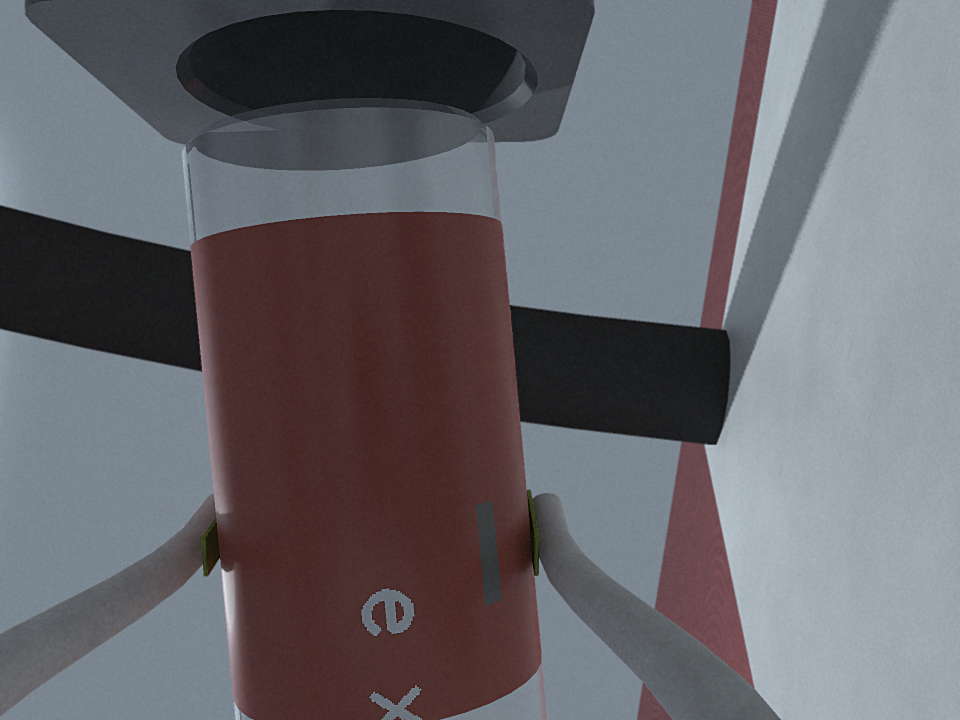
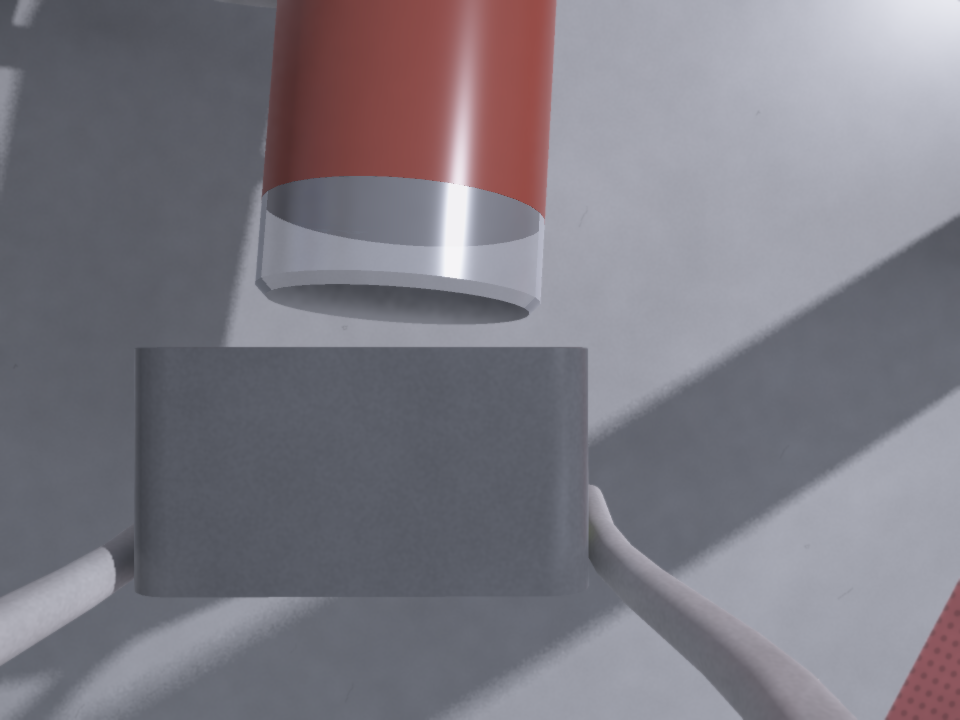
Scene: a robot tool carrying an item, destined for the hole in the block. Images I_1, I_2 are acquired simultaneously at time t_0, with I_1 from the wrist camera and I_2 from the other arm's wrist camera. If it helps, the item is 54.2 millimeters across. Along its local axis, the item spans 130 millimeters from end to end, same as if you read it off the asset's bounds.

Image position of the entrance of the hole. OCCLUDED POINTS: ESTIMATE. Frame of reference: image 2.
(387, 351)

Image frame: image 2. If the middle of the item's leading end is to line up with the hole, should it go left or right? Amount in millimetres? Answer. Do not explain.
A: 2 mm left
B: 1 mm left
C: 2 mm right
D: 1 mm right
A

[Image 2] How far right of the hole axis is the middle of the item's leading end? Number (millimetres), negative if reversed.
2

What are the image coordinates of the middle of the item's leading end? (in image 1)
(340, 139)

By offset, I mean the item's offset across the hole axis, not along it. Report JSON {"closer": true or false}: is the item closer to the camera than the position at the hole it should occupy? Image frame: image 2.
{"closer": true}

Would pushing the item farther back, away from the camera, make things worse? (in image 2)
No

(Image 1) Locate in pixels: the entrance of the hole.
(361, 86)

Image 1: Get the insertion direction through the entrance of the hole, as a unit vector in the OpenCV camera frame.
[-0.02, -1.00, 0.05]

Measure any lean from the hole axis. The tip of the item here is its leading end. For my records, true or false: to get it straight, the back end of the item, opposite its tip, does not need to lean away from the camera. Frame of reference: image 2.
True

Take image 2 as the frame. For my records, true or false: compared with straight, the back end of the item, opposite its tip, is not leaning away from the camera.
False

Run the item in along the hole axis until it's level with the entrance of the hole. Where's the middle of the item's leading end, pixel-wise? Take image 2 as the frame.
(398, 351)

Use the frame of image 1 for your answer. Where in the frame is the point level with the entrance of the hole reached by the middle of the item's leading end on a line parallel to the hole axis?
(340, 92)

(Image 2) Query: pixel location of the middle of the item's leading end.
(398, 307)

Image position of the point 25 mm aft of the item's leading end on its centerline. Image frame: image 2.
(407, 179)

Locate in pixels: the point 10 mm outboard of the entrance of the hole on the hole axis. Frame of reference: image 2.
(387, 300)

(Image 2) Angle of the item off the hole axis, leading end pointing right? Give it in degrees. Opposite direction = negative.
-4

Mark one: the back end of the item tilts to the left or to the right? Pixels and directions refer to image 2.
right

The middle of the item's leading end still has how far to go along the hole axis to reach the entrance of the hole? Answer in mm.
9 mm

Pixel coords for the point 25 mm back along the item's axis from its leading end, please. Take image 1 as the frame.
(354, 280)
